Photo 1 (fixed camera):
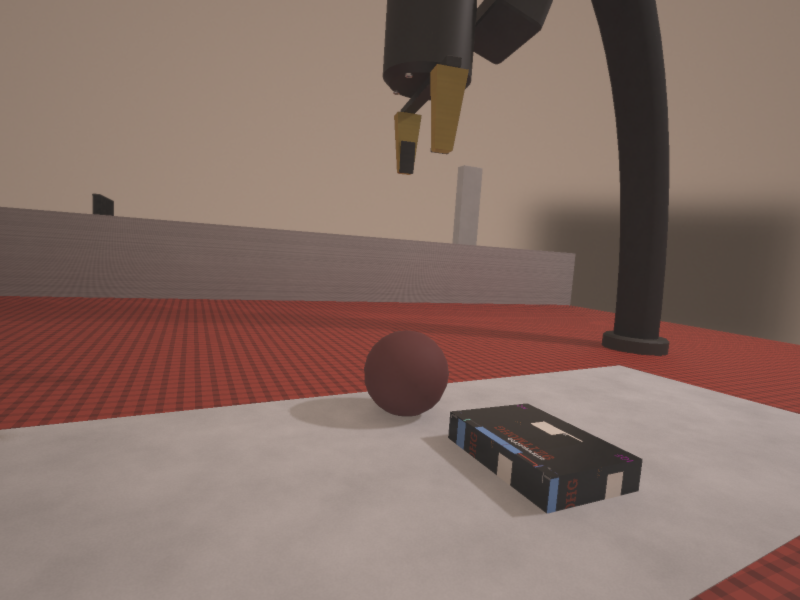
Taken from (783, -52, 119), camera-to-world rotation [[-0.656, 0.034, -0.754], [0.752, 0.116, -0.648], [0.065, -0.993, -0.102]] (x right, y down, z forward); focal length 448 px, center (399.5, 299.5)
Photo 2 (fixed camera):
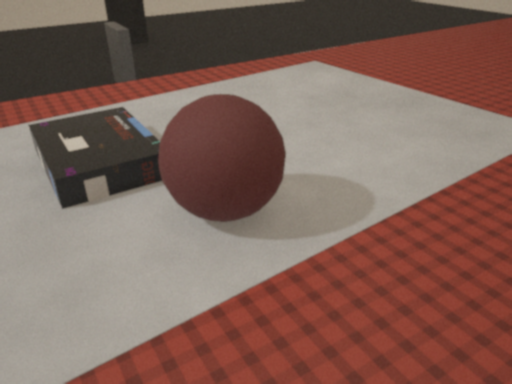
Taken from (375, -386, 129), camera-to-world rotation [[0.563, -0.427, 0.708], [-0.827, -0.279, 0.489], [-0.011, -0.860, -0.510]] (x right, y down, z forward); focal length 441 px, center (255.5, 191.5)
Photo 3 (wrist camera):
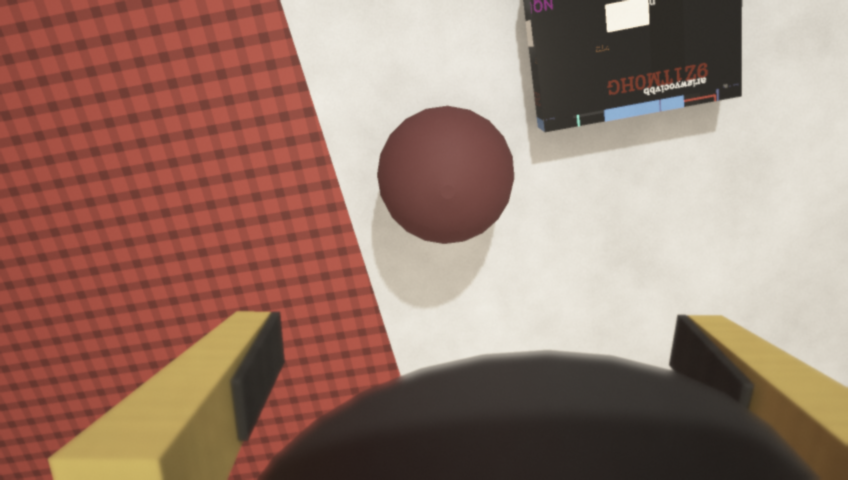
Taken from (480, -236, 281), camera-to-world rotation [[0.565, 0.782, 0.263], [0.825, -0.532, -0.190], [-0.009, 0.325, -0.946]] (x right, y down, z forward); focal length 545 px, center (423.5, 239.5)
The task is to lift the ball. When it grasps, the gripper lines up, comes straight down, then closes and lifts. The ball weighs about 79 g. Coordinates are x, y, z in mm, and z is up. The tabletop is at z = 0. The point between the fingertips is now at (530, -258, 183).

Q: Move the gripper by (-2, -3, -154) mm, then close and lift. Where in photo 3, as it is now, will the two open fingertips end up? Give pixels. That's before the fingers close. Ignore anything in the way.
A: (359, 175) and (525, 176)

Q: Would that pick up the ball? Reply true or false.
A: true
